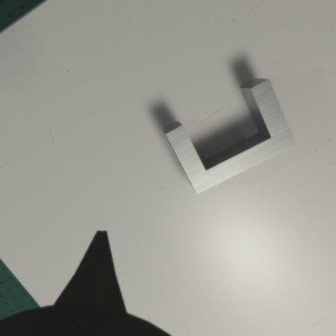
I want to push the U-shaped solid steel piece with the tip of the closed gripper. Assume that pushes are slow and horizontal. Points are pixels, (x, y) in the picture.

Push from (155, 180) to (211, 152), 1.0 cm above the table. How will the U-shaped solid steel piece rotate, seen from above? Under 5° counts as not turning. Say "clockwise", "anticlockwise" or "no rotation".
no rotation
